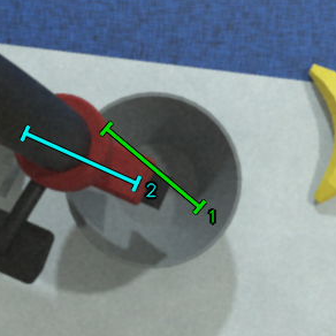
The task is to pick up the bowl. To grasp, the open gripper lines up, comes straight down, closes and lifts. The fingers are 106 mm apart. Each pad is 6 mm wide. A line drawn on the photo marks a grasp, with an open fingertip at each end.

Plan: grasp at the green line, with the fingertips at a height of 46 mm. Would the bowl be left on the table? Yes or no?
Yes
